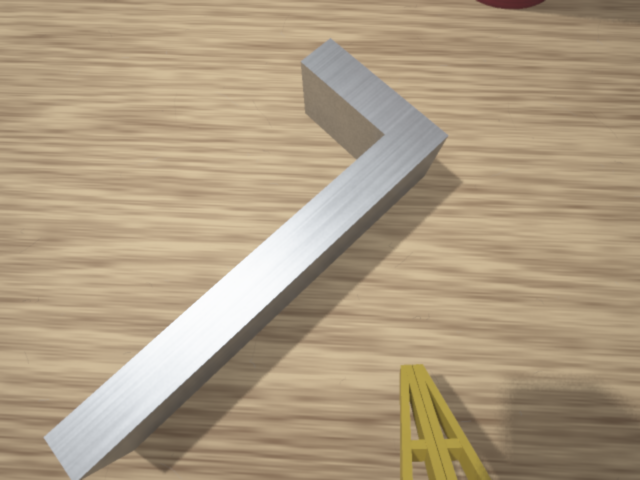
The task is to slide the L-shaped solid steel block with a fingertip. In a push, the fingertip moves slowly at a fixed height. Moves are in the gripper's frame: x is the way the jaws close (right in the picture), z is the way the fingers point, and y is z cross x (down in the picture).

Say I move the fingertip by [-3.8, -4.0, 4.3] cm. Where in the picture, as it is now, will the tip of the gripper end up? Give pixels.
[285, 195]

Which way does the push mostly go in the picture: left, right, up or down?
up

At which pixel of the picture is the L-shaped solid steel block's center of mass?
[294, 237]

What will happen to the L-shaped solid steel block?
It slides, and turns counterclockwise by about 10° (seen from above).

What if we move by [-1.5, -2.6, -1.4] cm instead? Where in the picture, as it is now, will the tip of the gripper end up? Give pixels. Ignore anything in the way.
[371, 346]

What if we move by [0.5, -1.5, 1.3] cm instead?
[421, 303]

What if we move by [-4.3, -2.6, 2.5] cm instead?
[269, 257]
